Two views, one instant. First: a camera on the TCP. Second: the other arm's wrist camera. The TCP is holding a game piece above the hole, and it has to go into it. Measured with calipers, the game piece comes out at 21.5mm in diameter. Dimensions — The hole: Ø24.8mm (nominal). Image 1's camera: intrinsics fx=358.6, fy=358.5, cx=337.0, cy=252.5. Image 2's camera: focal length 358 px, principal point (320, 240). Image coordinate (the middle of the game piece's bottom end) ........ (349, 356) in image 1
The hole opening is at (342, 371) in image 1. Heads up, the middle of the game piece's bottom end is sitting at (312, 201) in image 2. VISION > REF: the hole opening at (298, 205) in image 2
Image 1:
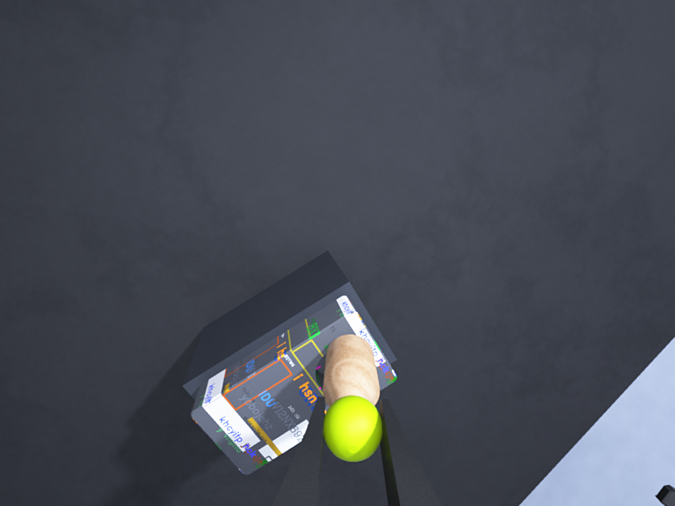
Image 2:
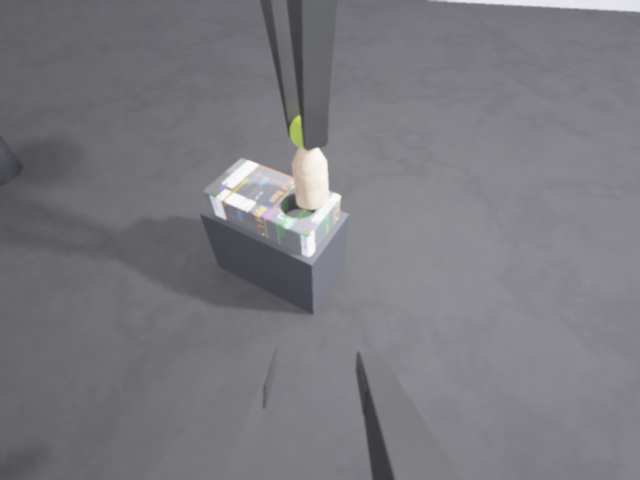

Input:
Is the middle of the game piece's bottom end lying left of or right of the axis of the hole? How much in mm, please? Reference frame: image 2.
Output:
Right, 9.2 mm

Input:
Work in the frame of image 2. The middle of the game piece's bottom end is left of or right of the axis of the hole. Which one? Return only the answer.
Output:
Right

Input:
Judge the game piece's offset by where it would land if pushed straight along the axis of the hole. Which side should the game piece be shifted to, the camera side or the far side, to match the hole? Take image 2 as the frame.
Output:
The camera side, 1.3 mm.

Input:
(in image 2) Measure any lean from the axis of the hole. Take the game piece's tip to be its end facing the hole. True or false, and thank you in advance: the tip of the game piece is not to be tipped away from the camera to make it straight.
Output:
False

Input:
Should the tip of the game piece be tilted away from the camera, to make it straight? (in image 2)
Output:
Yes
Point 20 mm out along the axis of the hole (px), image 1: (351, 398)
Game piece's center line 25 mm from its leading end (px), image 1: (351, 387)
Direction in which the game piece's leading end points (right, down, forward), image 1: [0.01, -0.20, 0.98]
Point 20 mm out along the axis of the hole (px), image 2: (297, 182)
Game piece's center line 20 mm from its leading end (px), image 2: (310, 173)
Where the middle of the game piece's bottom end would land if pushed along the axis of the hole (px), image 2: (312, 203)
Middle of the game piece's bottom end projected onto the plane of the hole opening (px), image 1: (348, 353)

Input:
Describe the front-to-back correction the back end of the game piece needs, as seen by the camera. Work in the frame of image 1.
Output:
Leaning away from the camera

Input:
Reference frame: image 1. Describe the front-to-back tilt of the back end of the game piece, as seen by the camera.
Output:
Leaning toward the camera
